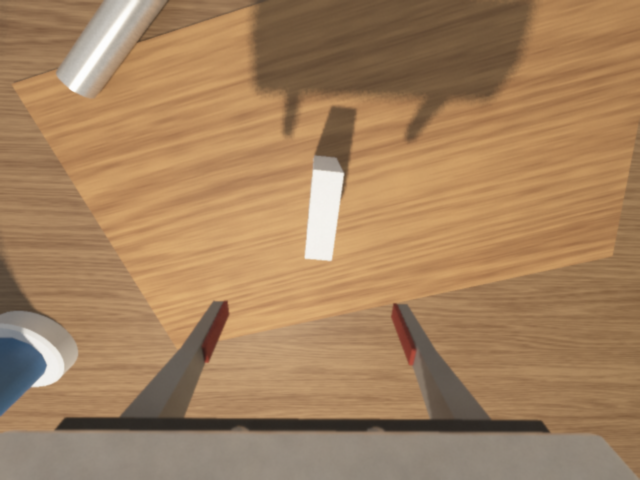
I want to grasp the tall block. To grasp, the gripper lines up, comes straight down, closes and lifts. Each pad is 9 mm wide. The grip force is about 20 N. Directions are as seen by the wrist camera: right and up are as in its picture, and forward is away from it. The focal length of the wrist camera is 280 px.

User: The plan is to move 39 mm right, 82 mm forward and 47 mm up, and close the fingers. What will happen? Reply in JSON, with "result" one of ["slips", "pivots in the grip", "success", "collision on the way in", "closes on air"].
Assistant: {"result": "collision on the way in"}

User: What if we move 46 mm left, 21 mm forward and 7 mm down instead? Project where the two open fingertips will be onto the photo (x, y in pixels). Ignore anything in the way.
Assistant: (158, 310) and (300, 312)

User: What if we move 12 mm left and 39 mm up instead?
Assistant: (203, 227) and (366, 230)

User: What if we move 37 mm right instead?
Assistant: (306, 307) and (468, 309)

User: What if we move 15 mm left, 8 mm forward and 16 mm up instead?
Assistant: (203, 271) and (358, 274)

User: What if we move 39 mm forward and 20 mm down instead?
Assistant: (249, 323) and (375, 325)

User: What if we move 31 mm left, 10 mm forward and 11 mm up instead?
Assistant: (173, 281) and (327, 284)

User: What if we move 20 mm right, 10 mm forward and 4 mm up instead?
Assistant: (273, 294) and (425, 297)

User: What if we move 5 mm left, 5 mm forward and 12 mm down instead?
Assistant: (221, 327) and (378, 330)
